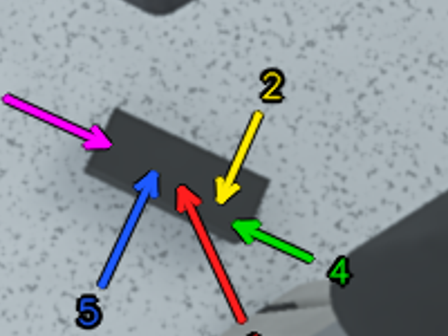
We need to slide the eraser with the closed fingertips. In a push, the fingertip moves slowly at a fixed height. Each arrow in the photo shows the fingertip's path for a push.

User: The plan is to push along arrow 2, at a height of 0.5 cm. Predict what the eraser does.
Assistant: It slides, and turns clockwise by about 45° (seen from above).
